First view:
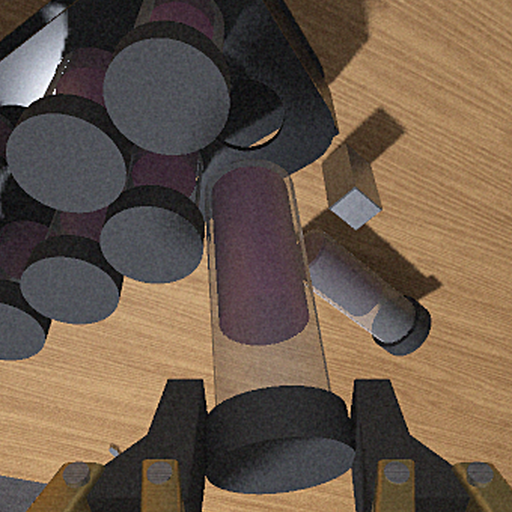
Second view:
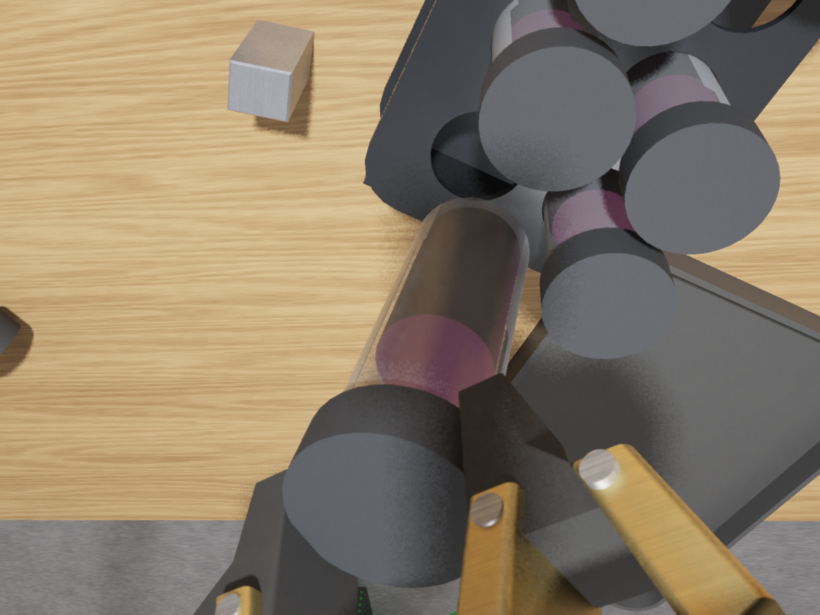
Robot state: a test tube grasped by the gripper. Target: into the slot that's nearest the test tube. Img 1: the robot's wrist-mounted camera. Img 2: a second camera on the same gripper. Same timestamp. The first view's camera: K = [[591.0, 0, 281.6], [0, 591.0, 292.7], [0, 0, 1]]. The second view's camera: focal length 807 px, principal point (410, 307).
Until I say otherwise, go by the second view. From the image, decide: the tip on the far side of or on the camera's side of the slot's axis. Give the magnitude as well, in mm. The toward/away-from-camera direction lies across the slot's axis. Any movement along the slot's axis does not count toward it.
0.5 mm to the far side
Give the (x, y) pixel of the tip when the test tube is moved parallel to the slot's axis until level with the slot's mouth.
(476, 159)
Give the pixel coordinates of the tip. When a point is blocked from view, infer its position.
(472, 247)
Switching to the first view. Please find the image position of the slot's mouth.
(245, 116)
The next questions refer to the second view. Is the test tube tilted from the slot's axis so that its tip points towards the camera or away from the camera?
away
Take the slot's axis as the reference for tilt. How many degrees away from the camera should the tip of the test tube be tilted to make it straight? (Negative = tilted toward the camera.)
-5°
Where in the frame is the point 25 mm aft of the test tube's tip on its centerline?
(454, 302)
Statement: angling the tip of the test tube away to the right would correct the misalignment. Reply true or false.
false
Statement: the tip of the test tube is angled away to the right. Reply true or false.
true
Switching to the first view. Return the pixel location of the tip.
(249, 191)
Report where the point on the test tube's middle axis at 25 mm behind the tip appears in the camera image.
(256, 254)
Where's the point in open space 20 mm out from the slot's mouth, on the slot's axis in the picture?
(245, 146)
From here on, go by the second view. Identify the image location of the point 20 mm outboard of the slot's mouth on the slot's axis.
(478, 192)
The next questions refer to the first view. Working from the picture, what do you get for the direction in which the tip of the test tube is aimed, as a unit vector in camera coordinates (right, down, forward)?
[-0.11, -0.80, 0.59]
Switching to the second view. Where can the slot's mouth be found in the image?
(479, 157)
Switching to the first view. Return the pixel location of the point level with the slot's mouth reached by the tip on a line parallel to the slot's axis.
(248, 116)
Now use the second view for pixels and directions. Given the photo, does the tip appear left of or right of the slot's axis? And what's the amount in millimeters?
1.0 mm left
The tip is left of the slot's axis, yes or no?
yes
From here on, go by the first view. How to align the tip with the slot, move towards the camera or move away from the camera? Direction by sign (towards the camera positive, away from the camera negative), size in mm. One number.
0.0
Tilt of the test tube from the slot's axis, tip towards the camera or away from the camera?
towards
